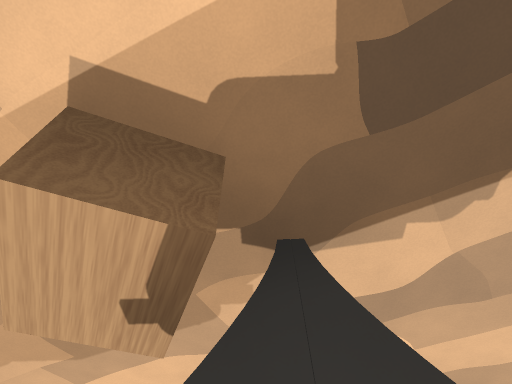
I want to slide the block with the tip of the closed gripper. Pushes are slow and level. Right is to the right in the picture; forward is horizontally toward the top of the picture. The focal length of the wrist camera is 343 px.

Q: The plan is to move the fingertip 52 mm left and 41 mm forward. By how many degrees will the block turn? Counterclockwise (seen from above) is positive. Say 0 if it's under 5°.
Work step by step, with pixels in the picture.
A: The push goes from [289, 254] to [135, 166].
In the picture, it goes mostly left.
The center of mass is at [118, 240]. Projected to the push's height, it's at [130, 214].
The push's line passes above the center of mass.
Pushing left, above the center of mass, turns it counterclockwise.
Answer: 27

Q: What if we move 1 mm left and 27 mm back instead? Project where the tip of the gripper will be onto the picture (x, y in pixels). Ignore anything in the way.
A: [284, 296]

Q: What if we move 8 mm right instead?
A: [309, 253]

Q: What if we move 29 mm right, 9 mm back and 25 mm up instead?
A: [376, 324]

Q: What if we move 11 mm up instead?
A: [292, 276]

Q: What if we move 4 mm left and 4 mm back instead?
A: [280, 260]
